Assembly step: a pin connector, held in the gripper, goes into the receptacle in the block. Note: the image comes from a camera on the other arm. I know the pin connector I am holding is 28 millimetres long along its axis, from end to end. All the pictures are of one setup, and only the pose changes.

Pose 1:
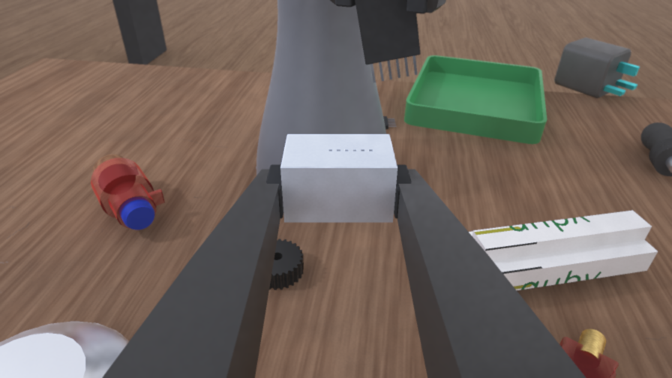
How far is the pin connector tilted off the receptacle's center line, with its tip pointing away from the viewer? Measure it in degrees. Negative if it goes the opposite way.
0
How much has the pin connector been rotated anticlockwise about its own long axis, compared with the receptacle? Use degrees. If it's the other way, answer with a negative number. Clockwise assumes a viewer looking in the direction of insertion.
-2
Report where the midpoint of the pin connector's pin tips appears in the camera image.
(395, 78)
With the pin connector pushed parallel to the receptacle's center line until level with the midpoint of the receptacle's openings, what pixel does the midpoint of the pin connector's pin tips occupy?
(390, 140)

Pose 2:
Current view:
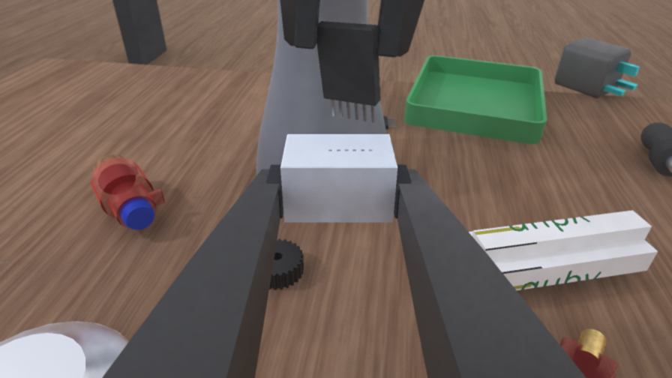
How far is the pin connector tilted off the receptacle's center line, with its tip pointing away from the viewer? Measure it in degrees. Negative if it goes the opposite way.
7
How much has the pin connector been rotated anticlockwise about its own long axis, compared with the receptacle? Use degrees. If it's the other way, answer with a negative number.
-27
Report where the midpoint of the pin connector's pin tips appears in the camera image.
(353, 118)
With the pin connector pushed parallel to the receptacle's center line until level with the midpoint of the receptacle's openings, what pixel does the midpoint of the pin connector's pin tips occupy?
(352, 155)

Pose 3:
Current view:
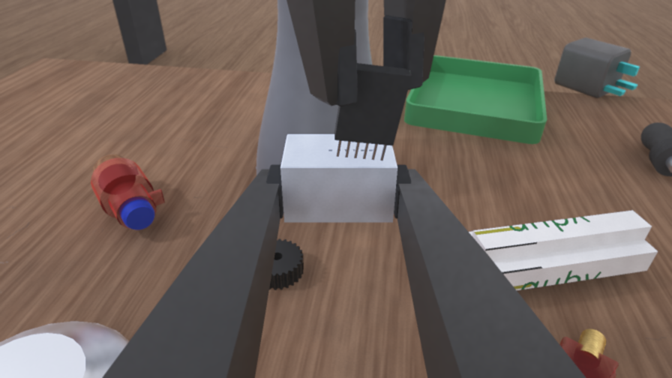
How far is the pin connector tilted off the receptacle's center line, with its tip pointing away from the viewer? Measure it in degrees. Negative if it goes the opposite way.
8
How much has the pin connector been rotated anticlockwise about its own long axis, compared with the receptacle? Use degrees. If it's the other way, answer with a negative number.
2
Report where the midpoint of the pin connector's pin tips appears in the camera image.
(359, 157)
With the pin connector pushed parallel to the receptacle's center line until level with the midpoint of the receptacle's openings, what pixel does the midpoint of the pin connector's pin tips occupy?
(359, 171)

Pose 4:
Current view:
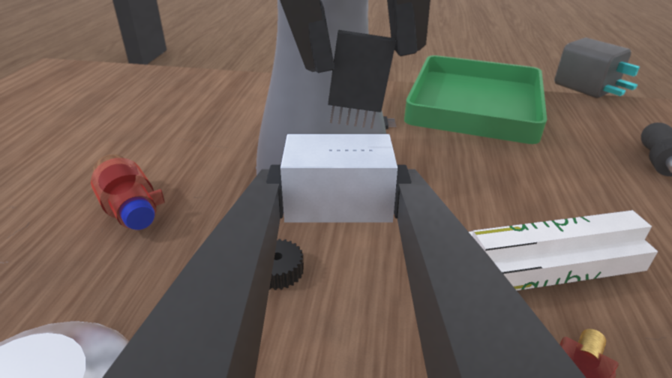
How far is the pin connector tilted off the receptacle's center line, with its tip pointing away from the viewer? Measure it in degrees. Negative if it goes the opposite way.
0
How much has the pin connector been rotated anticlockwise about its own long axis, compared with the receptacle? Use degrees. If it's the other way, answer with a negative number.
-1
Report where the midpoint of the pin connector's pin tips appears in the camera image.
(351, 125)
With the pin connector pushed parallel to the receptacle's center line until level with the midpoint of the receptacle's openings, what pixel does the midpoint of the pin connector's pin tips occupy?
(350, 147)

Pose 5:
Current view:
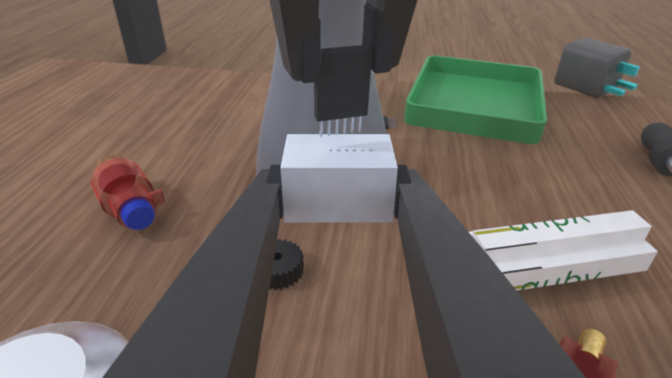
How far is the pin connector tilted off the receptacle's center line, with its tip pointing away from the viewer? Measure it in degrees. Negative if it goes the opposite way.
5
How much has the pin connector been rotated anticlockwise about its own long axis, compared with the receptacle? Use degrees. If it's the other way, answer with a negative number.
17
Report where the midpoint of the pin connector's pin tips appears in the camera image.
(340, 133)
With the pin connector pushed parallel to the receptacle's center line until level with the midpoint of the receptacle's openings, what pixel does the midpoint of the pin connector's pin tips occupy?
(340, 144)

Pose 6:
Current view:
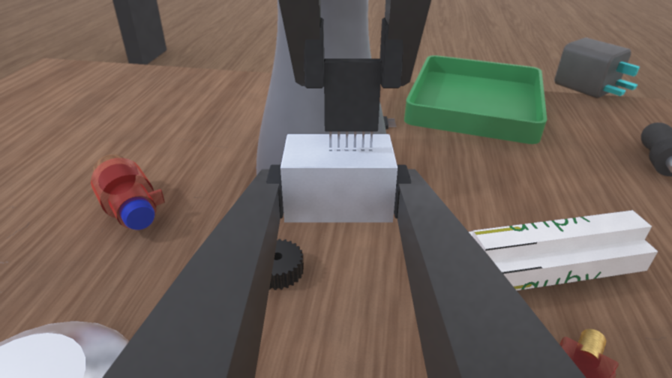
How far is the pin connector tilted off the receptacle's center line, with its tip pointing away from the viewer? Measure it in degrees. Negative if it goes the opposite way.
0
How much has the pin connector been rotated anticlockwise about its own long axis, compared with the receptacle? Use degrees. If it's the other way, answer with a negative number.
0
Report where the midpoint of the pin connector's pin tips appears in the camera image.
(350, 147)
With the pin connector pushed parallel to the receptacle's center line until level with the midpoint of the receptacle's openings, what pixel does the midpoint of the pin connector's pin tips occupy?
(350, 150)

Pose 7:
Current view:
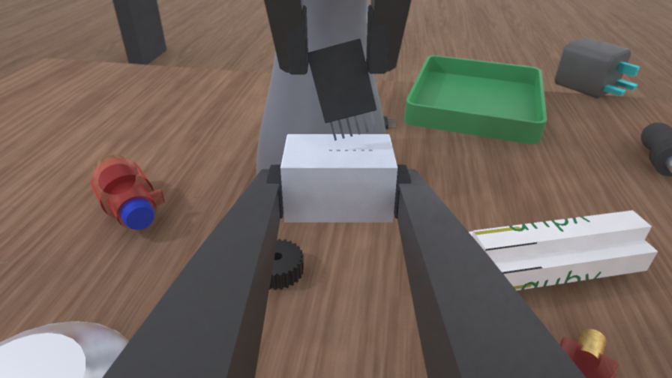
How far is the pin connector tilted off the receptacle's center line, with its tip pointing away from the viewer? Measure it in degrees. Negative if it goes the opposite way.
-14
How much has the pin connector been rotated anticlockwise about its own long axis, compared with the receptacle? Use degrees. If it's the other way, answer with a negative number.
1
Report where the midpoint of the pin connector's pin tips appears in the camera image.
(355, 135)
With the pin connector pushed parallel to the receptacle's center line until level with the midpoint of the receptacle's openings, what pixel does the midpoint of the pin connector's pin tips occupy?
(355, 149)

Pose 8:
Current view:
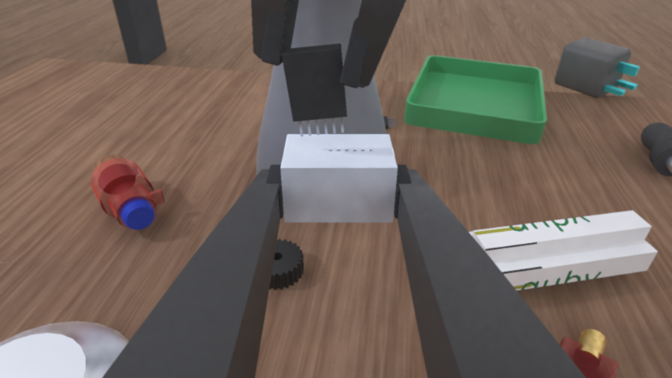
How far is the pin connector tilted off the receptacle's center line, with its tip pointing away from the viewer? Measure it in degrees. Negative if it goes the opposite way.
8
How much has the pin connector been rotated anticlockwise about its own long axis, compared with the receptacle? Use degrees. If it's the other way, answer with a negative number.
1
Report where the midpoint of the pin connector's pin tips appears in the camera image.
(322, 133)
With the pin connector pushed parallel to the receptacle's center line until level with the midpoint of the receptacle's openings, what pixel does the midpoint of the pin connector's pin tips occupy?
(322, 149)
